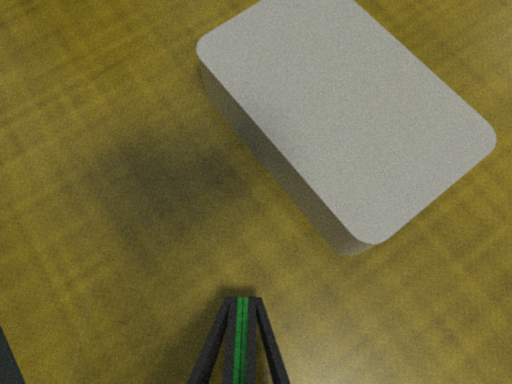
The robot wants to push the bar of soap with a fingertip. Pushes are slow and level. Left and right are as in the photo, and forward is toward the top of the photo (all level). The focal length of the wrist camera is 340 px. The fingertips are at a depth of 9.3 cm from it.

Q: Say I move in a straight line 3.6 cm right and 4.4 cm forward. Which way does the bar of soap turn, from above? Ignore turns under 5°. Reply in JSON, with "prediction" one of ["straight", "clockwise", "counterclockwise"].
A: {"prediction": "counterclockwise"}

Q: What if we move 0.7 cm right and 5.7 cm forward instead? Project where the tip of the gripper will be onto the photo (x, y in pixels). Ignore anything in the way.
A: (267, 118)
